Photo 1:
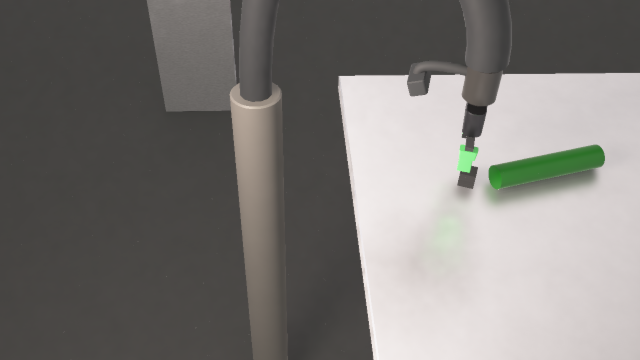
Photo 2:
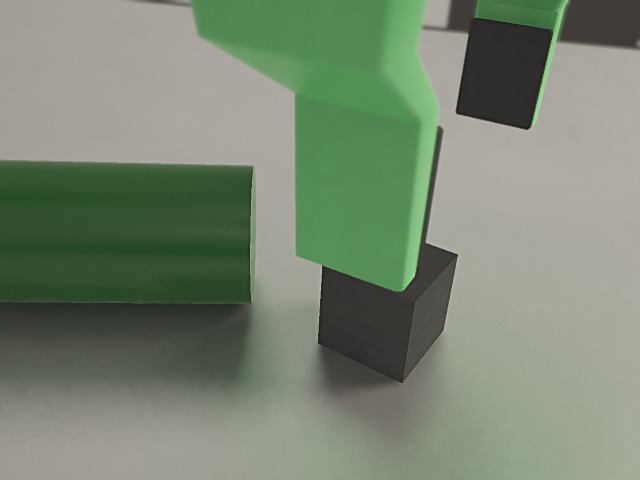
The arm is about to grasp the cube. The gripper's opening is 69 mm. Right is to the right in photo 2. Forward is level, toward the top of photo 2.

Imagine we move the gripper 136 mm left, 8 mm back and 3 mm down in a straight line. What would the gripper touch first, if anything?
Nothing
